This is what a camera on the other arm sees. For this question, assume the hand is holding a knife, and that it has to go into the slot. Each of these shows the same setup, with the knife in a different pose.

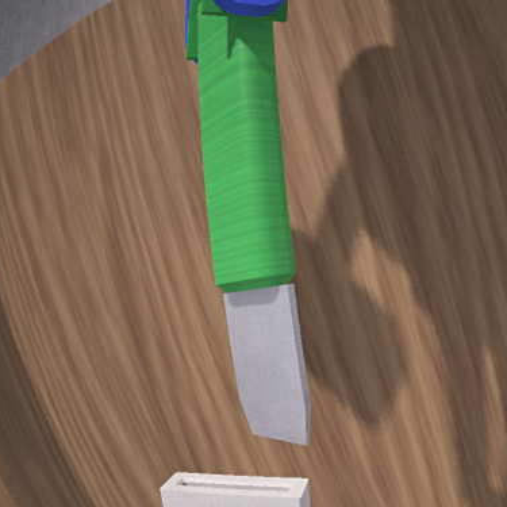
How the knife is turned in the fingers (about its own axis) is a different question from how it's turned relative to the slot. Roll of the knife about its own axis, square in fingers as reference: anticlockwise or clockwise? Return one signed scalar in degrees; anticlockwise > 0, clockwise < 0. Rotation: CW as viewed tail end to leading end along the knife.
22.1

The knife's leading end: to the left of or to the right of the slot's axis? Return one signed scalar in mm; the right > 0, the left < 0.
10.4
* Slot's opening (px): [233, 484]

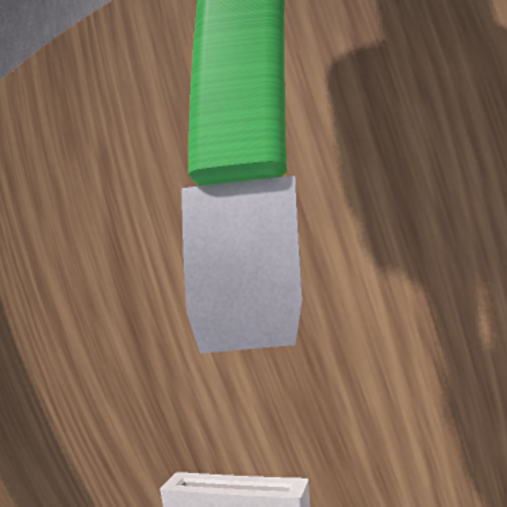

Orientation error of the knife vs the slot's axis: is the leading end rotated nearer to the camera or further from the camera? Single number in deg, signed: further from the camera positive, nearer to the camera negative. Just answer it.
-6.9

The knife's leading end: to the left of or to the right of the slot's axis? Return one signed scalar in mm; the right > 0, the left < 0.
4.9
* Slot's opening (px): [233, 484]
